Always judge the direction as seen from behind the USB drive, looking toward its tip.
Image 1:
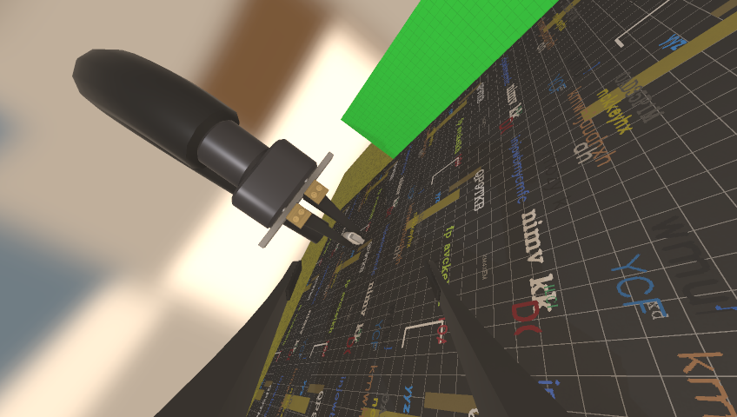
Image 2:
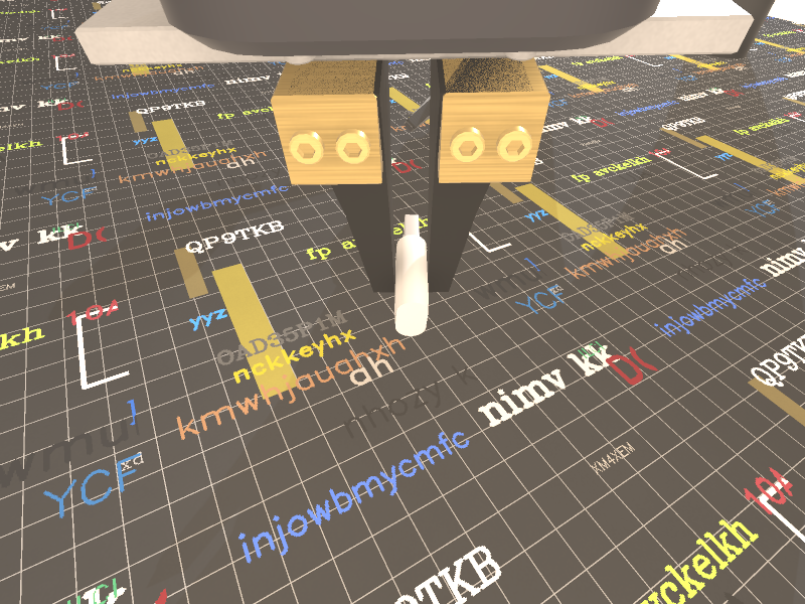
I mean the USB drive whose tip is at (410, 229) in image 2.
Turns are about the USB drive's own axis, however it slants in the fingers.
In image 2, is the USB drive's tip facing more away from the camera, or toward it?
away
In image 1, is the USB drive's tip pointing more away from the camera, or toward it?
toward
